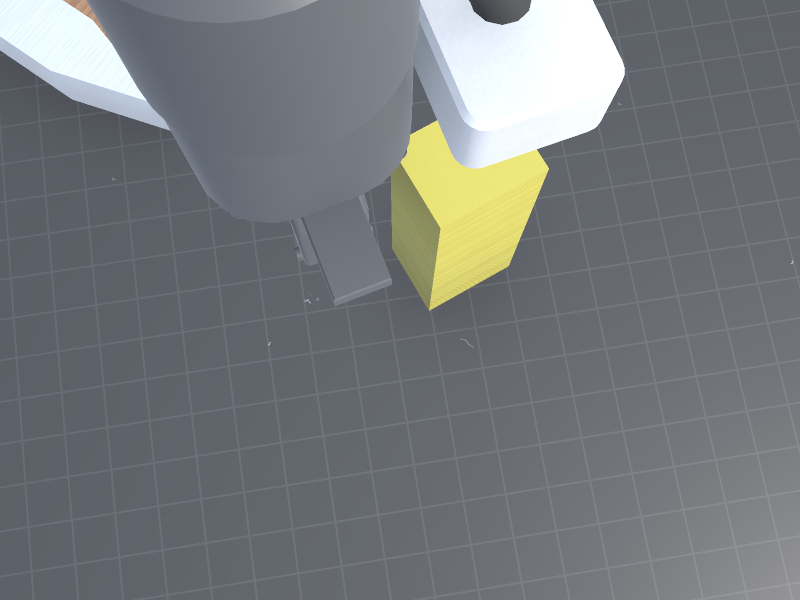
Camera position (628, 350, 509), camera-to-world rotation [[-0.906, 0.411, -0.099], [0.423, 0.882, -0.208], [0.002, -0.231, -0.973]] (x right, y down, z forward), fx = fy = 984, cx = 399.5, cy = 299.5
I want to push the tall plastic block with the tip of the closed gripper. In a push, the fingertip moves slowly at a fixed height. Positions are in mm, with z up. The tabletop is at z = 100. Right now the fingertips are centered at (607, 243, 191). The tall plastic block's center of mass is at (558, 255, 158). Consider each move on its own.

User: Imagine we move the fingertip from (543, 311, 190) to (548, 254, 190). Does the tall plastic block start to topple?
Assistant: Yes.

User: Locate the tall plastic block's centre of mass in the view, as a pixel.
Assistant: (458, 215)

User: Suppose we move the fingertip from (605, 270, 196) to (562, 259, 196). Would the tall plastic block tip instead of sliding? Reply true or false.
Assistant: true
